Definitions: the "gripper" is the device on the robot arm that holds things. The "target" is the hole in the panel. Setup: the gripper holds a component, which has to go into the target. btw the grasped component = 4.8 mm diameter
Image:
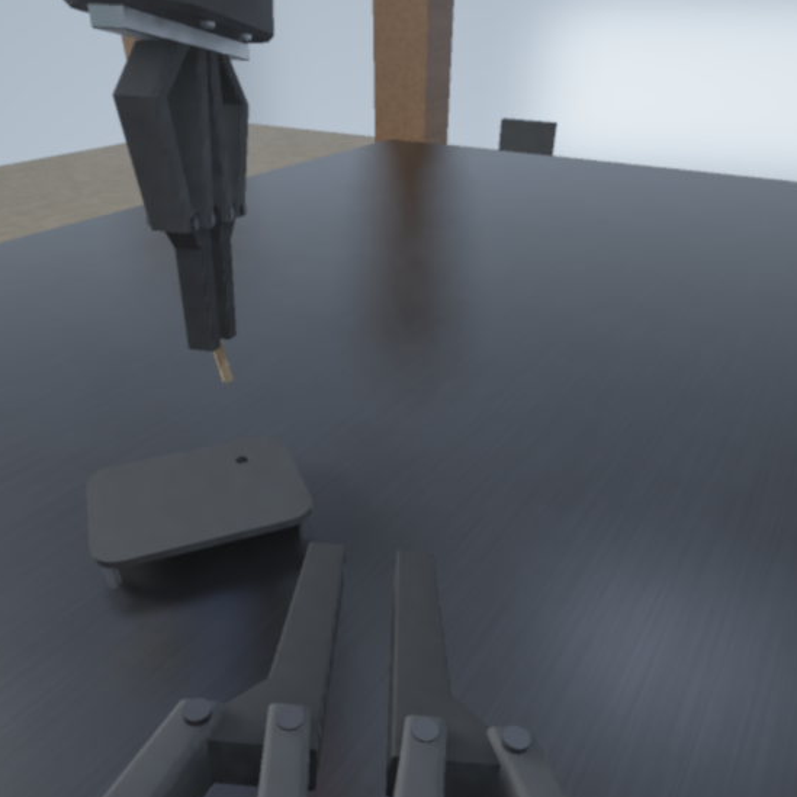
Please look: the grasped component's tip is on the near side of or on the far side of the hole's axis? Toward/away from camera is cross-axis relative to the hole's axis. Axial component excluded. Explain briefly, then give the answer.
Bottom at [227, 379], hole at [242, 459]
Gap along the axis ≈ 23.8 mm
Pushed straight in, it lands at [235, 422]
Its miss has a component of 38.3 px to the far side
Scale that way ≈ 1.08 px/mm
Offset = 38.3 / 1.08 = 35.5 mm
Answer: far side

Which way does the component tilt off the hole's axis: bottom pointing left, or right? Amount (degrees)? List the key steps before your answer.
Bottom at [227, 379]
10 mm back along its center line: [222, 362]
If it were straight, that would be at [224, 359]
The difference has a component of 2.3 px left
At about 2.17 px/mm, that's 2.3 / 2.17 = 1.1 mm
Its top leans asin(1.1 / 10) = 6° that way, so its bottom points right
Answer: 6 deg right
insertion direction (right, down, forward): [0.01, 0.77, 0.63]
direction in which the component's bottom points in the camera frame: [0.06, 0.63, 0.77]
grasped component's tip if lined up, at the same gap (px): [234, 414]
